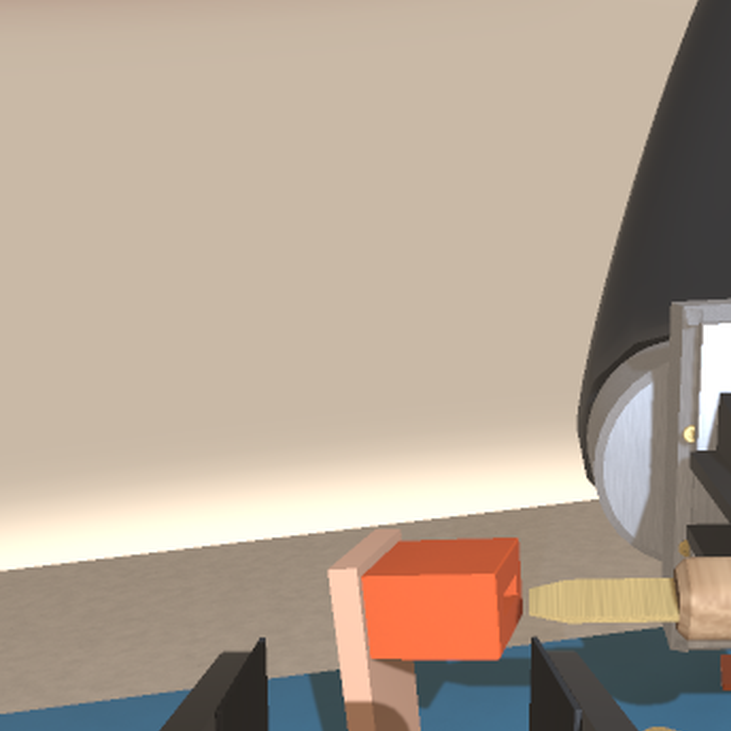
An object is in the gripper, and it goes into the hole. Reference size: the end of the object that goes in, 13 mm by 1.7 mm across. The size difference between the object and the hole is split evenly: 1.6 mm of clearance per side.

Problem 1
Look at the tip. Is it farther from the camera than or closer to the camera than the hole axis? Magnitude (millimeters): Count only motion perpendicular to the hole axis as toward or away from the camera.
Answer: Unclear from this view: probably between 8.0 mm closer and 3.0 mm farther. I'd look again from closer, or from another side.

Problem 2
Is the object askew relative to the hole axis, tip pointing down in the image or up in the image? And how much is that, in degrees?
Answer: 0°

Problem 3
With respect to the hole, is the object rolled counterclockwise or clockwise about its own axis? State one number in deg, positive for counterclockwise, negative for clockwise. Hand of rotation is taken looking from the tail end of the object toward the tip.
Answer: 19

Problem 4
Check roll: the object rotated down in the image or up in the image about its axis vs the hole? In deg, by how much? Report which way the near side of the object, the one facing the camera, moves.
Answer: 19° down

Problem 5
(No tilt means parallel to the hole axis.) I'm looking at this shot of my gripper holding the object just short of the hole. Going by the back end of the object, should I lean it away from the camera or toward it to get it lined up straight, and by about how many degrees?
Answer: Toward the camera, 8°

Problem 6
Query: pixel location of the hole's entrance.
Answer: (510, 595)

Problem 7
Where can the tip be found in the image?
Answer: (529, 601)

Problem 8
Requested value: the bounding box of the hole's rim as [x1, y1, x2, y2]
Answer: [502, 574, 517, 618]

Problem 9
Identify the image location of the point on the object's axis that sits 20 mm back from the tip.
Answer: (626, 600)

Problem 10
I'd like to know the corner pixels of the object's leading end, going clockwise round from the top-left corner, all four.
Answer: (529, 588), (529, 592), (529, 615), (528, 612)

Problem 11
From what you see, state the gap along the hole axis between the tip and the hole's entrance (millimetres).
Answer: 4.9

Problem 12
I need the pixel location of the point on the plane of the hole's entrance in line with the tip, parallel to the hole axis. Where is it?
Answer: (505, 602)

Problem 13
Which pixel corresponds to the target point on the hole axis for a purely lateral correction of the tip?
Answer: (532, 595)
